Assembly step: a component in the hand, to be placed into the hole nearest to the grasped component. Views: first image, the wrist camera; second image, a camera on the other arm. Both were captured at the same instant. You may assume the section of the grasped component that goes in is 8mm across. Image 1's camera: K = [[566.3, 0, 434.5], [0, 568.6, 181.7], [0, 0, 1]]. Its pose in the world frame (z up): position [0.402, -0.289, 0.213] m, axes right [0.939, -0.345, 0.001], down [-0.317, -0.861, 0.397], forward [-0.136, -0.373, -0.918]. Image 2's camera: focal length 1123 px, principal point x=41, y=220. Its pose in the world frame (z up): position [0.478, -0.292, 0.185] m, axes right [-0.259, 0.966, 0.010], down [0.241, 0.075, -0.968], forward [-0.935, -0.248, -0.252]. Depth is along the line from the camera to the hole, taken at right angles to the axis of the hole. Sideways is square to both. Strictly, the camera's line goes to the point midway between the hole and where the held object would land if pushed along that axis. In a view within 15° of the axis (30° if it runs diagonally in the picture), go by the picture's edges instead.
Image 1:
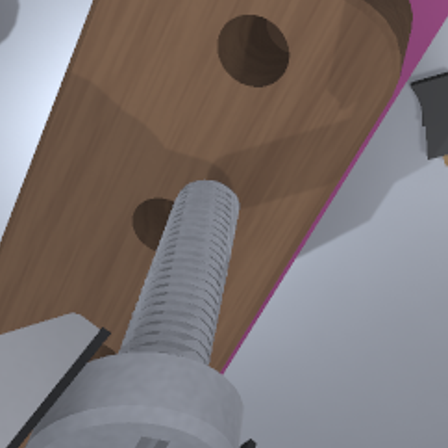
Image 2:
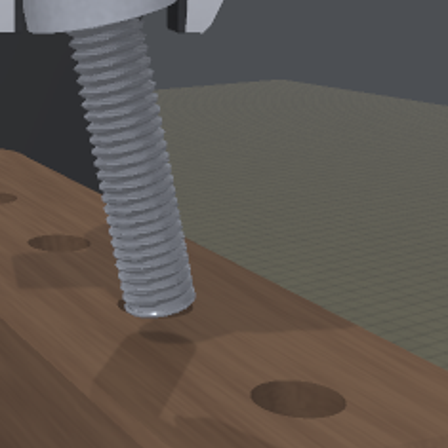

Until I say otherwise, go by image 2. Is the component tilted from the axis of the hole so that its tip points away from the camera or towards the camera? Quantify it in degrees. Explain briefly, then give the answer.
If it were straight, the component would be seen about 71° from end-on
It's seen about 67° from end-on
Its back end leans 71 - 67 = 4° towards the camera, so its tip points away from the camera
Answer: away, 4°
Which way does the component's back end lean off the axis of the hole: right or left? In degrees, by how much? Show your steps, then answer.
Tip at x=160, y=303
30 mm back along its center line: x=106, y=33
If it were straight, that would be at x=171, y=25
The difference has a component of 64.0 px left
At about 9.92 px/mm, that's 64.0 / 9.92 = 6.5 mm
Its back end leans asin(6.5 / 30) = 13° that way, so its tip points right
Answer: left, 13°
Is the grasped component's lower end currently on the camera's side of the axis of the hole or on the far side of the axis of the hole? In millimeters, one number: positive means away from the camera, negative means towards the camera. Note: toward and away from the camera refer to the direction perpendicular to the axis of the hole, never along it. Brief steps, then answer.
Image 2: tip at x=160, y=303, hole at x=155, y=305
Image 1: tip at x=208, y=203, hole at x=164, y=226
Let g be the gap along the axis, d the offset away from image 2's camera, and s the offset to the right in image 2
s ≈ 0.6 mm
In image 2 it looks 0.2 mm out along the axis: 0.95 g + 0.32 d = 0.2
In image 1 it looks -5.6 mm out along the axis: 0.6 g + 0.77 d - 0.22 s = -5.6
Solving: g = 3.5 mm, d = -9.9 mm
Answer: -9.9
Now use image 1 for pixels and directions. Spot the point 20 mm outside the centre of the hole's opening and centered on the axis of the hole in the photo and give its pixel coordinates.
x=84, y=313
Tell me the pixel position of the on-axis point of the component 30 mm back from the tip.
x=154, y=394
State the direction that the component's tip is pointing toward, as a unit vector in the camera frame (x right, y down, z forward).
[-0.18, -0.52, 0.83]
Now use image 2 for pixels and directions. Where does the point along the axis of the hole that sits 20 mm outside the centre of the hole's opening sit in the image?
x=161, y=138
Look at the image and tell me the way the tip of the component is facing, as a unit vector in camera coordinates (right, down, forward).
[0.21, 0.93, 0.30]
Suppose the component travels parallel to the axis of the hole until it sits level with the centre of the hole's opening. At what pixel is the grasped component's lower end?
x=159, y=334
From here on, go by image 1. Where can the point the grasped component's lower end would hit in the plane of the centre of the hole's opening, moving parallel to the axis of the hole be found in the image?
x=218, y=192
